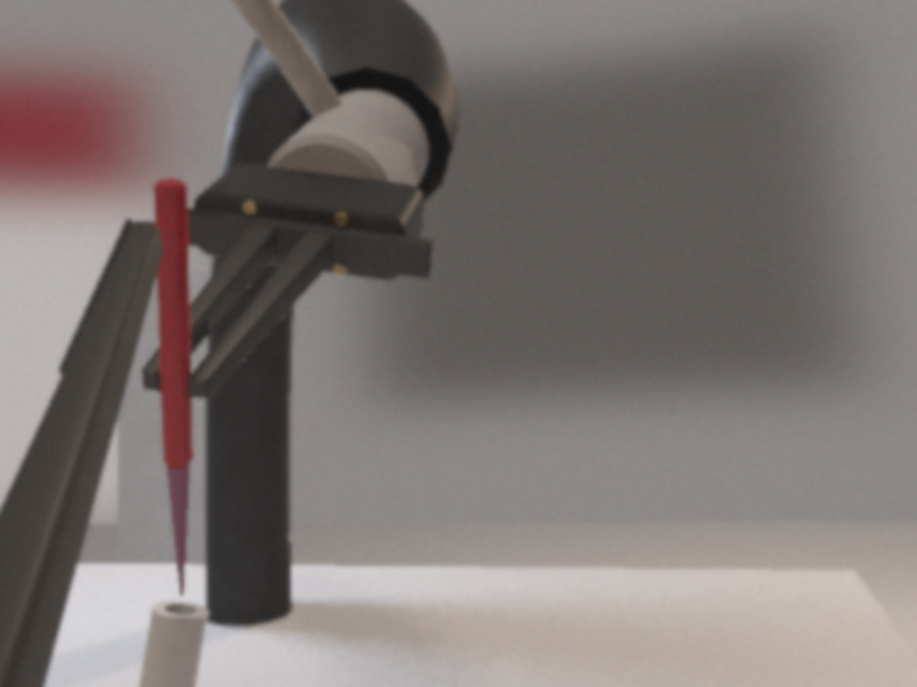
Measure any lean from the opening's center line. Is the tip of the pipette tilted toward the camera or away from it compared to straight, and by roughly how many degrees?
Away from the camera, 23°

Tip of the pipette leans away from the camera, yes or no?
Yes

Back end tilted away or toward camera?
toward

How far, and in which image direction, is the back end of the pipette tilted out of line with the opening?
9° to the left
